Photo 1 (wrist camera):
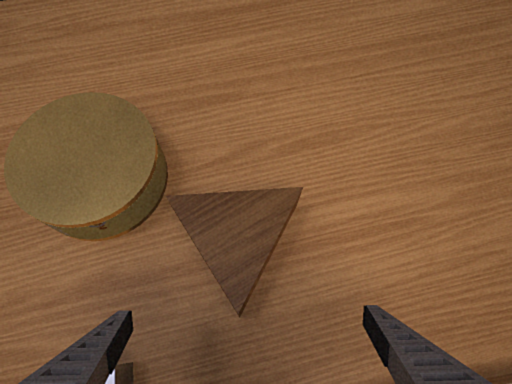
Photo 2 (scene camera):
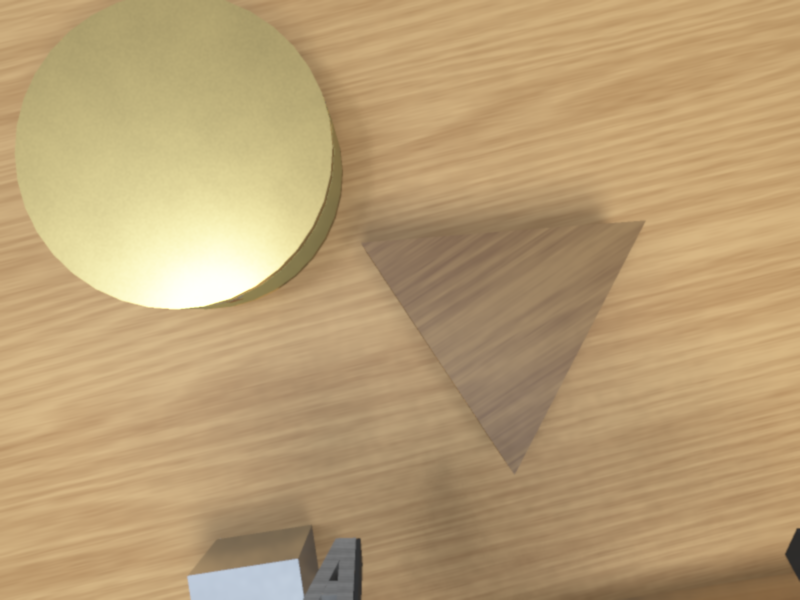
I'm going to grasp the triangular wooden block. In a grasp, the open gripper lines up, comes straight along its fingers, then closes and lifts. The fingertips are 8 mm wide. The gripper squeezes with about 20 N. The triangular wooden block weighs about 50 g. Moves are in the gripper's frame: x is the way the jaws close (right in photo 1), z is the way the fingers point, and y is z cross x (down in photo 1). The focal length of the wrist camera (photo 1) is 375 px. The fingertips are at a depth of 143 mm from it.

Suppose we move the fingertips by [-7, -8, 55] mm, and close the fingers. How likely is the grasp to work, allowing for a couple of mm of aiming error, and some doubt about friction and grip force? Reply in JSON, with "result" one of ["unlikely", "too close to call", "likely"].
{"result": "unlikely"}

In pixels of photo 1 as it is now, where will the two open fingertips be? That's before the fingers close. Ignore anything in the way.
[149, 246] and [318, 243]

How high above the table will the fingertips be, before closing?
36 mm
